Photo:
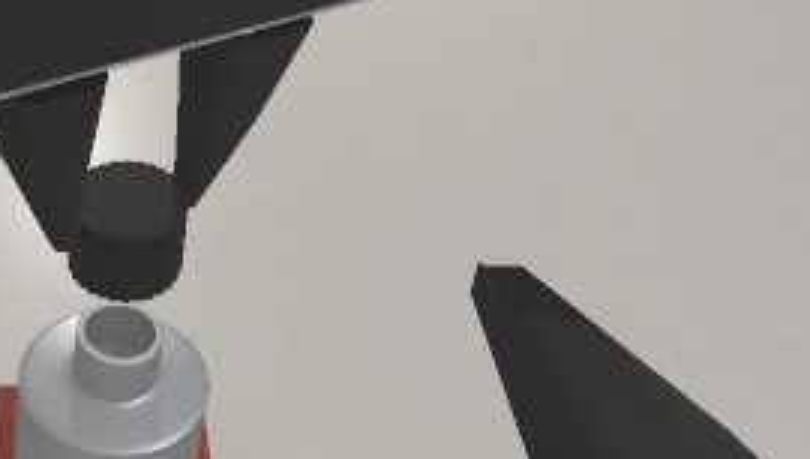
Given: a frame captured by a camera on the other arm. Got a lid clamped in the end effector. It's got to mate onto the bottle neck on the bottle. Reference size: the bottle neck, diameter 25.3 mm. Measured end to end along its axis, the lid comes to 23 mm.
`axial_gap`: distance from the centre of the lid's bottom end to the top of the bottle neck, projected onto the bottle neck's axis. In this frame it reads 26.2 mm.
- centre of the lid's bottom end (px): (124, 260)
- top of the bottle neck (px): (120, 331)
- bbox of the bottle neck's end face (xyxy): [78, 301, 162, 363]
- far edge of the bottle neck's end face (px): (123, 301)
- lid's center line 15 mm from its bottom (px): (127, 220)
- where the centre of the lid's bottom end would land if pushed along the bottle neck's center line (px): (117, 326)
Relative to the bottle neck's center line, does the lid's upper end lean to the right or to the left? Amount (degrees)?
2° left
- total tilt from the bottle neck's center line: 3°
